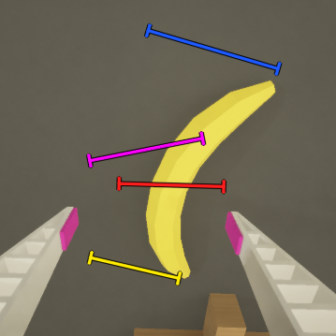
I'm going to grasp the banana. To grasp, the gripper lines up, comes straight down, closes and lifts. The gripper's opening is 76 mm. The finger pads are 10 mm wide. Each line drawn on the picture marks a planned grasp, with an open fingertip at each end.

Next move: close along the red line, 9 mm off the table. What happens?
It's held firmly, and lifts cleanly.
